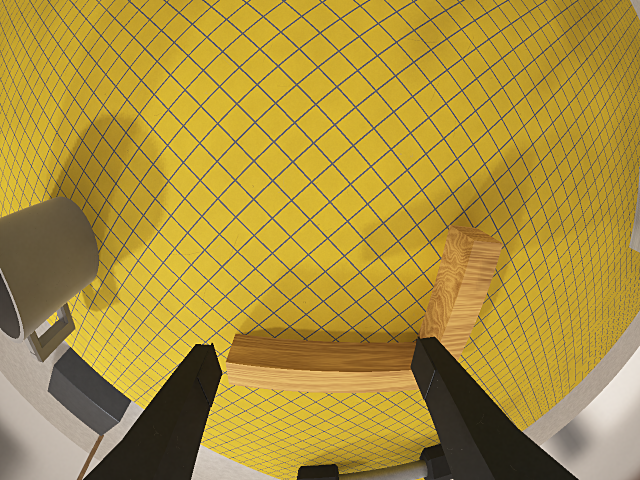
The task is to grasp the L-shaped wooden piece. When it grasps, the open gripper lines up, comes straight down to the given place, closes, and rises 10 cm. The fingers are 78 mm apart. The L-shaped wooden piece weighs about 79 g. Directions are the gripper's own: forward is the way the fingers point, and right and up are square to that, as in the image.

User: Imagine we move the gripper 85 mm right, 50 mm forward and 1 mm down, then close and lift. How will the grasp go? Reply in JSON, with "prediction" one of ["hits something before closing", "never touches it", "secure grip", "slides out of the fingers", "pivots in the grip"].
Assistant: {"prediction": "secure grip"}

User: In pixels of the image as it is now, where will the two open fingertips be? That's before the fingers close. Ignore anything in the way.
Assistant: [396, 291] and [505, 280]

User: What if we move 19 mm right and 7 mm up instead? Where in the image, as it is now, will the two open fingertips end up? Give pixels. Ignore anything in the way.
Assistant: [262, 347] and [459, 332]

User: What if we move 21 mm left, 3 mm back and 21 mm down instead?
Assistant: [184, 391] and [359, 396]
